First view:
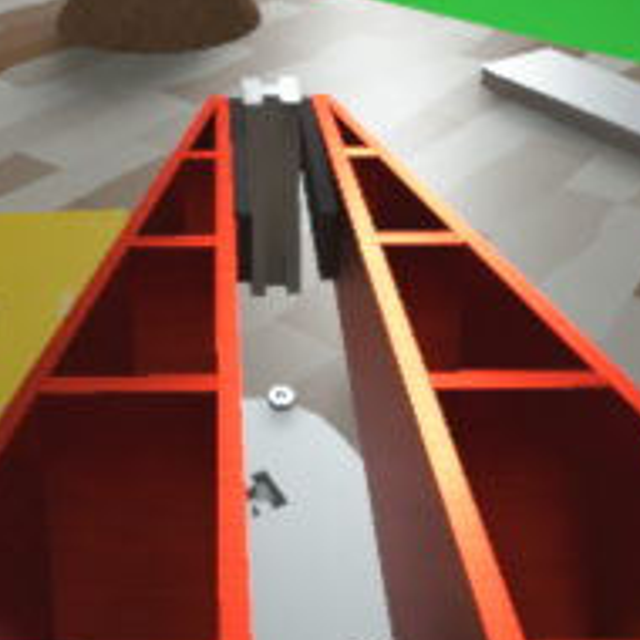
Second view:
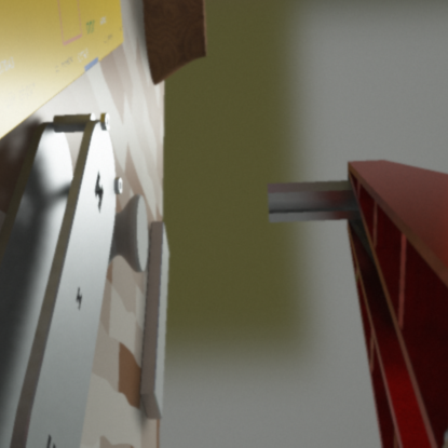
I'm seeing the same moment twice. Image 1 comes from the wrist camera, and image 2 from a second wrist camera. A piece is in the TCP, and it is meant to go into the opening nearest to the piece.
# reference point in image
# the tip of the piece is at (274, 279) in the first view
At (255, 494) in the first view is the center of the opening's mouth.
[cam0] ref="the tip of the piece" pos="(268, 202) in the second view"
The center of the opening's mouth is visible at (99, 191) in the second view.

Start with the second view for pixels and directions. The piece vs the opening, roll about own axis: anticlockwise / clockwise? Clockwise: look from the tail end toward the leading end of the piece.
Clockwise

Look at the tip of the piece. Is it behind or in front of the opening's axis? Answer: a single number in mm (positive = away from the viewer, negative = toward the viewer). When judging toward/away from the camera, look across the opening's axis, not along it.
-4

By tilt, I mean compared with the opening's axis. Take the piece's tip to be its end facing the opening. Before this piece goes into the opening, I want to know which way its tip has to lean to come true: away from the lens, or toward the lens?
Toward the lens
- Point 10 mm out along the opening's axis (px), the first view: (254, 443)
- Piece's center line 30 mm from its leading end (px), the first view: (270, 100)
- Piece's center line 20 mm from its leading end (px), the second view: (349, 199)
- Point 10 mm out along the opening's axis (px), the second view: (137, 189)
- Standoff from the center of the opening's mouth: 44 mm
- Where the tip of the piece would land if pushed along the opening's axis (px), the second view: (96, 209)
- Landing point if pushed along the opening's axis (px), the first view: (274, 519)

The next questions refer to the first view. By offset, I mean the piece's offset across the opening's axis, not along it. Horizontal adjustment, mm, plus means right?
-3 mm

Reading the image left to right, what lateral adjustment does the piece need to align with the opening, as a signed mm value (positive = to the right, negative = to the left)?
-3 mm

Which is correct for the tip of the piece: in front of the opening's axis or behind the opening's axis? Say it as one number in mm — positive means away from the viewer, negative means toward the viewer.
-5

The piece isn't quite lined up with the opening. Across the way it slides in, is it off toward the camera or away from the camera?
toward
